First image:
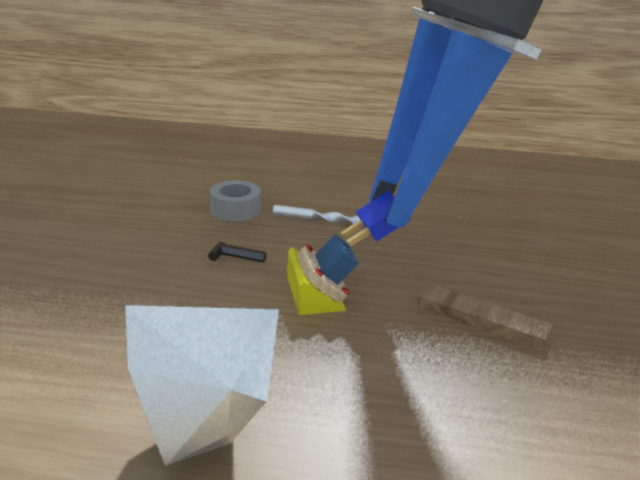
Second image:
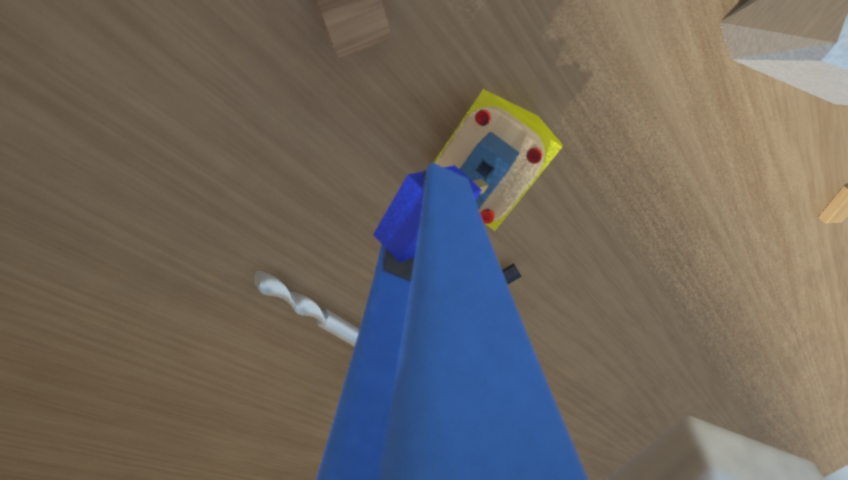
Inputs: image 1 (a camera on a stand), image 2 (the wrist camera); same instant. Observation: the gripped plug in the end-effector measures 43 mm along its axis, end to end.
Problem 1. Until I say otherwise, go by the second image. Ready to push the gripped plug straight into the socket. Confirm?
Not yet. Swing the gripped plug's tail end 17.9 degrees right and 6.2 degrees down in the image, pivoting on its tip. Move the gripped plug 0.8 mm left and 5.0 mm up in the image. Then guide it straight in.
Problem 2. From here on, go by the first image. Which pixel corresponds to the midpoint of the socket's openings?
(346, 248)
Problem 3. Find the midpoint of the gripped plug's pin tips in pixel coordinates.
(345, 239)
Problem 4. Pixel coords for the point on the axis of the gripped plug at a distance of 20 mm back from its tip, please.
(370, 223)
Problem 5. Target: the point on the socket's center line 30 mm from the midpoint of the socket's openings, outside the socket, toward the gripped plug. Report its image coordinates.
(378, 216)
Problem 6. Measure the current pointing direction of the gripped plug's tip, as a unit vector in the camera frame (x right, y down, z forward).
[-0.84, 0.54, 0.00]
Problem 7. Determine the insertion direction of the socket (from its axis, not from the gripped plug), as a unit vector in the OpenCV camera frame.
[-0.67, 0.70, 0.22]
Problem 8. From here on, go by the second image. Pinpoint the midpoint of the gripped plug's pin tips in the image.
(474, 198)
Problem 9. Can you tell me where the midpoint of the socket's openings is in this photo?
(474, 182)
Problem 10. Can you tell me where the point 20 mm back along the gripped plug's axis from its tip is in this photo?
(444, 207)
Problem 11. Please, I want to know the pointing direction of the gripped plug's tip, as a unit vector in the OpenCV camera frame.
[0.57, -0.20, 0.80]
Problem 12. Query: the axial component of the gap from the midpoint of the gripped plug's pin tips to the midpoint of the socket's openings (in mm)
3.5
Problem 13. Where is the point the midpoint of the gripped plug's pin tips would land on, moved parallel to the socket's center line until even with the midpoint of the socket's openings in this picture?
(476, 195)
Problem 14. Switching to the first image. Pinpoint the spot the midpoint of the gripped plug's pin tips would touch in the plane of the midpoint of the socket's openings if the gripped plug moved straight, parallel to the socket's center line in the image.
(342, 242)
